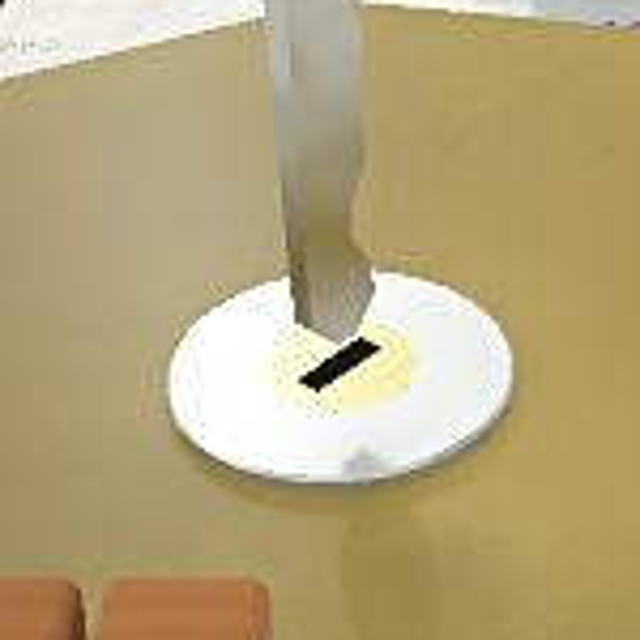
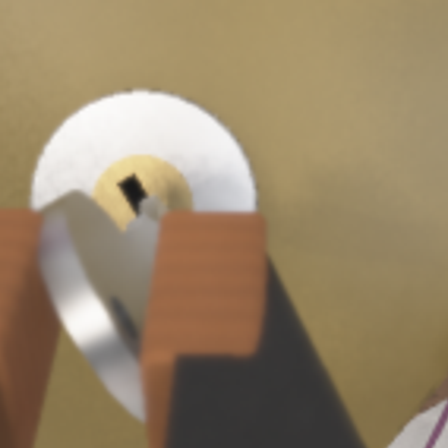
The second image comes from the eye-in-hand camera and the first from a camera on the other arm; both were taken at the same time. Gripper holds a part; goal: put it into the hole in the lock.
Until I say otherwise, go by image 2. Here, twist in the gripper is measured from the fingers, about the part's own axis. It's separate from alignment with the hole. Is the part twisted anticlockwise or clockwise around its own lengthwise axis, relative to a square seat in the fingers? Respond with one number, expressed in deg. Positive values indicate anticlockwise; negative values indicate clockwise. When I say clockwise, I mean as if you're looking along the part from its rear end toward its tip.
30
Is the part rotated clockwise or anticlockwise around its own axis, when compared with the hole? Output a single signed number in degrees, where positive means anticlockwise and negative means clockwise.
0
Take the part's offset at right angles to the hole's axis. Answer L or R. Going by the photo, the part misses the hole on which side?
R
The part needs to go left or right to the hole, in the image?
Left
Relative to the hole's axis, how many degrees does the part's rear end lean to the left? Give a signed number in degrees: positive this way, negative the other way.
0
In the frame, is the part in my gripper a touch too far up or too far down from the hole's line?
down
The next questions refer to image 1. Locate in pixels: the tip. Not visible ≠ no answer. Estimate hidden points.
[338, 335]
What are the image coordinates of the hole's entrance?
[339, 364]
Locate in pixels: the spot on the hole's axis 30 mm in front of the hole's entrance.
[316, 50]
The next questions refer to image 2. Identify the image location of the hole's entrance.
[142, 205]
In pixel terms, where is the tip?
[165, 220]
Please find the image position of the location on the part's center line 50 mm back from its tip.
[105, 329]
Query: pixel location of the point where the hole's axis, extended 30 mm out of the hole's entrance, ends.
[108, 251]
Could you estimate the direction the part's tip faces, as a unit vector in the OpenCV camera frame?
[0.00, -0.04, 1.00]
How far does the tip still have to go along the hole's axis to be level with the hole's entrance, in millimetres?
6 mm
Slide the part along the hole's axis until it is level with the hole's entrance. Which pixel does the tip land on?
[169, 212]
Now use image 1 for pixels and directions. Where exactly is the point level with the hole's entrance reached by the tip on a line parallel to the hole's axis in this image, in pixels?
[342, 390]
